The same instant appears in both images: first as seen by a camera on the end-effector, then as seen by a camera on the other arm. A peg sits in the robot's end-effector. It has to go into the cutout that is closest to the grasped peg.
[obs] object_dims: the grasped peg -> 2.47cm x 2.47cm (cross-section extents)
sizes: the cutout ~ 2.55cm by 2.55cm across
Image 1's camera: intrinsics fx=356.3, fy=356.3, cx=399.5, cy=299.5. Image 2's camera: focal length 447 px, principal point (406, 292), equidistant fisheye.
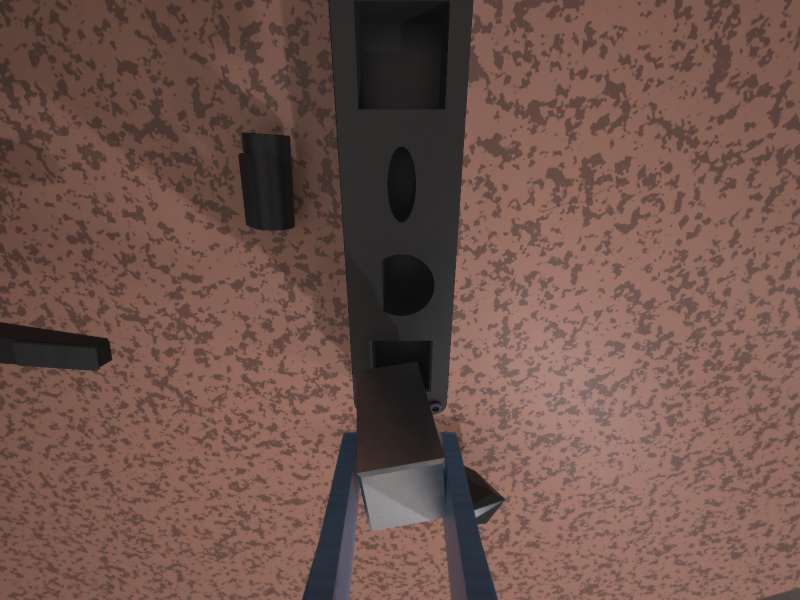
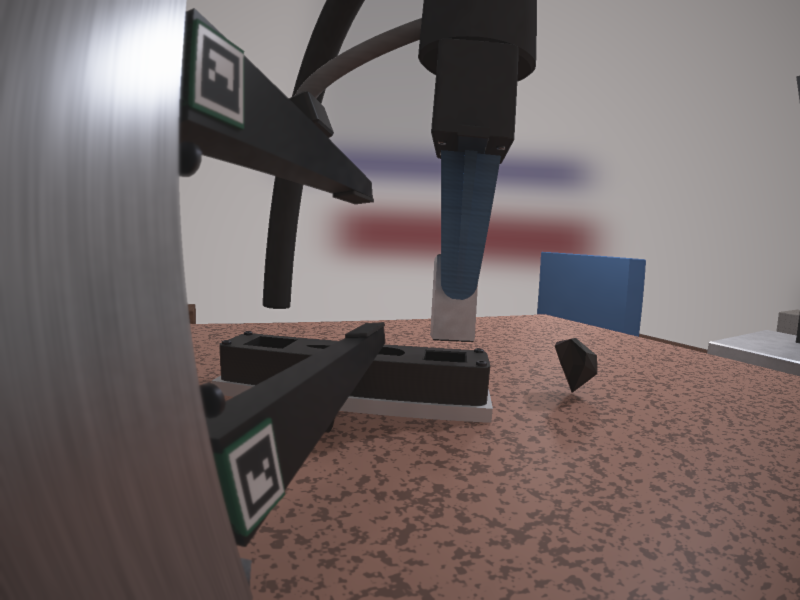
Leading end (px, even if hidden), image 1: (390, 389)
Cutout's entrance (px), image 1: (401, 367)
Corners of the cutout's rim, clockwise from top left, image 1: (371, 342), (430, 342), (429, 390), (373, 390)
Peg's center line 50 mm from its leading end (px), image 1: (405, 497)
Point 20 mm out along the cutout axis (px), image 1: (401, 396)
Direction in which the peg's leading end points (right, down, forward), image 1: [-0.11, -0.40, 0.91]
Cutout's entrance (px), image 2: (445, 355)
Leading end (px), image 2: (451, 339)
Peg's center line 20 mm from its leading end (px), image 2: (453, 306)
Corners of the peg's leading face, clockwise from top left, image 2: (431, 336), (467, 338), (472, 342), (433, 340)
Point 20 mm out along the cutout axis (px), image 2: (447, 324)
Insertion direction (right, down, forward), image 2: [-0.04, 0.99, 0.11]
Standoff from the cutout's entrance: 11.7 mm
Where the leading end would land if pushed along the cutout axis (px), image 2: (450, 358)
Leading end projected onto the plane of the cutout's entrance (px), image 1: (391, 373)
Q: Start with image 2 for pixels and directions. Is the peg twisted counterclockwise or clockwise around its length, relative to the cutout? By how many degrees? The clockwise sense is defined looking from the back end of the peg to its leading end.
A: Counterclockwise, 6°
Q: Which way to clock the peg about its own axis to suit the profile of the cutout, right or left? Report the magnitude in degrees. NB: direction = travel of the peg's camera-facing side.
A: Left, 6°
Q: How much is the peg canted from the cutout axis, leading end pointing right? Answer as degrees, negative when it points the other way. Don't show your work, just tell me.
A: 0
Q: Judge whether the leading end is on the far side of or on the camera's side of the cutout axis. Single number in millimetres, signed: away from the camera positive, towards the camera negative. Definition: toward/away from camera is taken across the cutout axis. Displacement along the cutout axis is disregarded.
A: -4.6
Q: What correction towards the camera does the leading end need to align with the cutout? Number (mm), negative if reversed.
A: -4.6
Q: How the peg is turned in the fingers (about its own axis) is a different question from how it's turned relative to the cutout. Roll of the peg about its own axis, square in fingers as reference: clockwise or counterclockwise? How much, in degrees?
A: Counterclockwise, 6°
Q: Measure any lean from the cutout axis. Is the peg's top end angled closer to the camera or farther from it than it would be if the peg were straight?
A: It's angled farther from the camera.
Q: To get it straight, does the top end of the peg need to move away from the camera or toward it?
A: Toward
